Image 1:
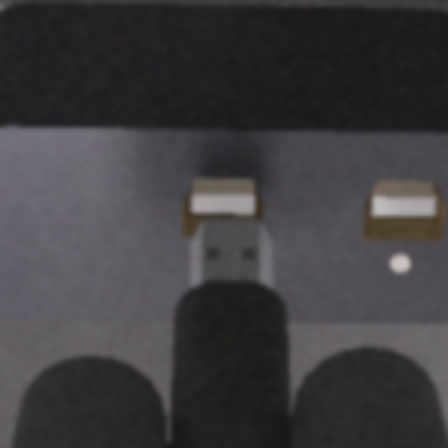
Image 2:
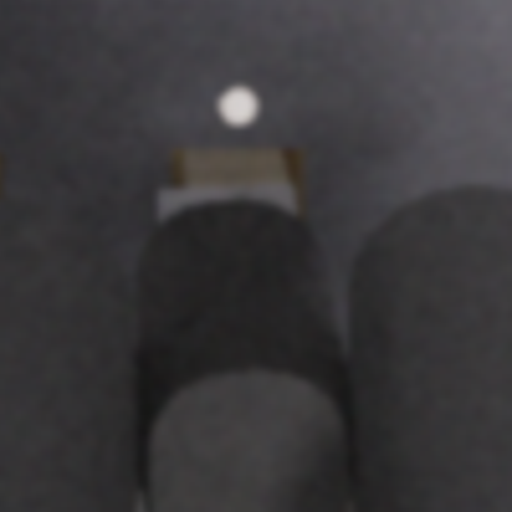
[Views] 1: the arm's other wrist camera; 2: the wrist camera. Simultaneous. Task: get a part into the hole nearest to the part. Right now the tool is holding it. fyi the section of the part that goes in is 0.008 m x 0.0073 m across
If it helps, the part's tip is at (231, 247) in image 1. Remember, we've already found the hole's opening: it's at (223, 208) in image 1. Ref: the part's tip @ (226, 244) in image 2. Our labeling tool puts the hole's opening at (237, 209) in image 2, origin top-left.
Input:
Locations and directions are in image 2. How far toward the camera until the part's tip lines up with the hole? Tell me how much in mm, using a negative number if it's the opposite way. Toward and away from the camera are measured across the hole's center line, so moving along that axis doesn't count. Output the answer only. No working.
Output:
0
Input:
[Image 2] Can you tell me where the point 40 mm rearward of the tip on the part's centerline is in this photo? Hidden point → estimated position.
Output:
(250, 483)
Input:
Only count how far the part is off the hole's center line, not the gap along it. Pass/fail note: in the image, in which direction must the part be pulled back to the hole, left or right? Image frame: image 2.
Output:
Right
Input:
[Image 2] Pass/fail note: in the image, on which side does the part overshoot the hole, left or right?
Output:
Left
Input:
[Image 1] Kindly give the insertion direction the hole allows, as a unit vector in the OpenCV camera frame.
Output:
[-0.01, -0.56, 0.83]
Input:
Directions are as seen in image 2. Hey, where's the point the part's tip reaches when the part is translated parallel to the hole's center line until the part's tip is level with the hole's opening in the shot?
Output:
(223, 214)
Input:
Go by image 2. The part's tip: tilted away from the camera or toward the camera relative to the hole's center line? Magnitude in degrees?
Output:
0.0 deg
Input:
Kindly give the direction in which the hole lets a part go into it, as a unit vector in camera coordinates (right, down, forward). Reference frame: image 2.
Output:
[-0.05, -0.13, 0.99]
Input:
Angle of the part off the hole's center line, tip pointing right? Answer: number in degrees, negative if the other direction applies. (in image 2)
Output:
0.0
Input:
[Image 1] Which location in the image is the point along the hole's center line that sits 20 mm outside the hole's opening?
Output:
(221, 338)
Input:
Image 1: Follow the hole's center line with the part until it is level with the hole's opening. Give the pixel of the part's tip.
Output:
(232, 206)
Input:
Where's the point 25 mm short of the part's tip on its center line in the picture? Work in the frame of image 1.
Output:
(231, 424)
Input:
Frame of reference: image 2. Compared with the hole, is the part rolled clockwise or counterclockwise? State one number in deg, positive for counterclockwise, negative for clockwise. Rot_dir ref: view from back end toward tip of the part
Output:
2.0
